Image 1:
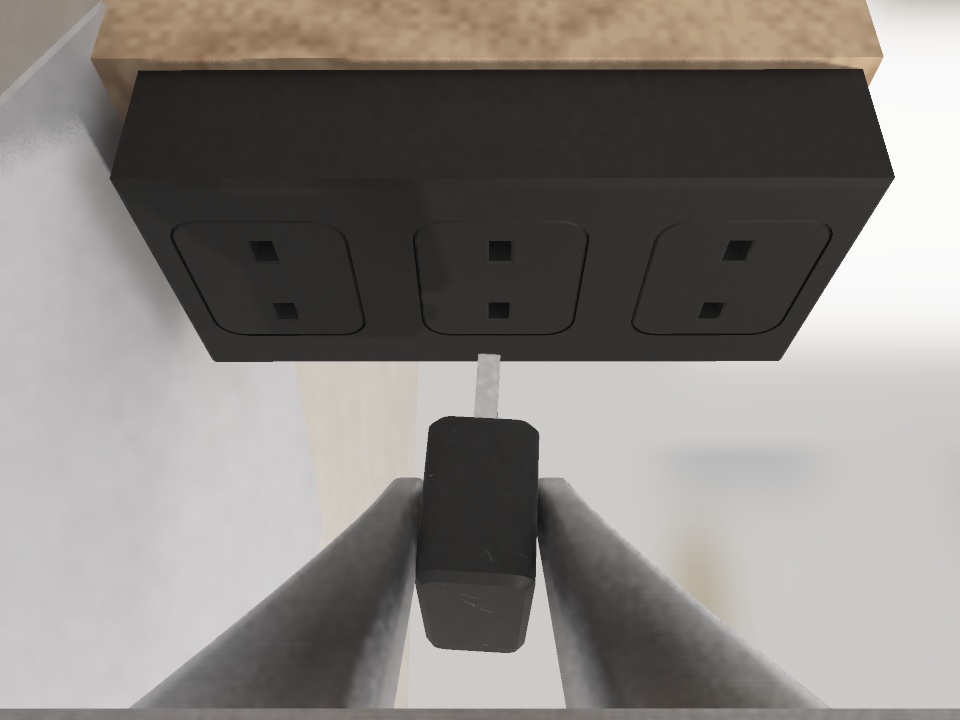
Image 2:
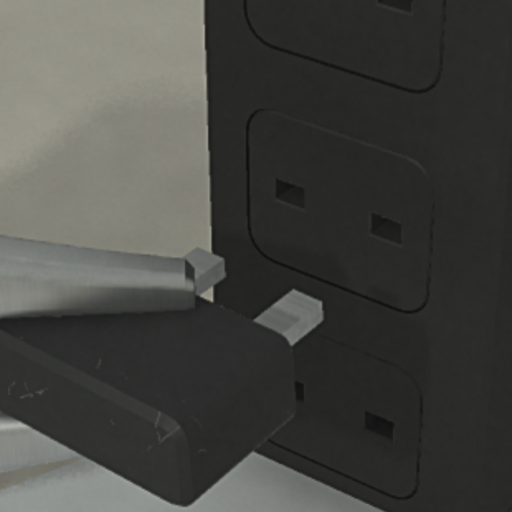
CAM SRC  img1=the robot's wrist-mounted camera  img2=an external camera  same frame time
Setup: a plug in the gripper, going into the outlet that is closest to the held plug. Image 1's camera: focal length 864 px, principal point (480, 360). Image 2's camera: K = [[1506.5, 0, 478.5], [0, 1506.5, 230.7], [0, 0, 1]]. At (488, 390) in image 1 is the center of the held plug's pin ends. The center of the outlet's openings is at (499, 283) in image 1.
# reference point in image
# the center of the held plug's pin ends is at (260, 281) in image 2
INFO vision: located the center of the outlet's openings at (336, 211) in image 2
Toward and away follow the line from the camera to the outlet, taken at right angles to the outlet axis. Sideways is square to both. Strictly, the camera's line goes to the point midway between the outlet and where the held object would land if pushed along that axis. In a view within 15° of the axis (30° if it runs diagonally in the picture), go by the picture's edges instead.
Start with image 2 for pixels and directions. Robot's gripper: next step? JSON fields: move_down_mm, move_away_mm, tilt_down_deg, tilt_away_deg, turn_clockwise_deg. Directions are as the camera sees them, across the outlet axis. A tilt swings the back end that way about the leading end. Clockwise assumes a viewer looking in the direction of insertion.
{"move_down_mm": -2.1, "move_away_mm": -1.3, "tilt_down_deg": 0, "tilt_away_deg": -4, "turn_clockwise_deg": 0}
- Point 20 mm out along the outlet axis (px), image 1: (500, 369)
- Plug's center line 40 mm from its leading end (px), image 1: (476, 595)
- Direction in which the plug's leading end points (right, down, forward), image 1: [0.06, -0.85, 0.52]
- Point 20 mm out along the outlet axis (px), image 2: (272, 258)
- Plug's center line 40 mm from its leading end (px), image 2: (97, 403)
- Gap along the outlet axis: 2.4 cm
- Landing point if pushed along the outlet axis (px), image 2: (339, 223)
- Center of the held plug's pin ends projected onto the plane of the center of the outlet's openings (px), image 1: (488, 285)
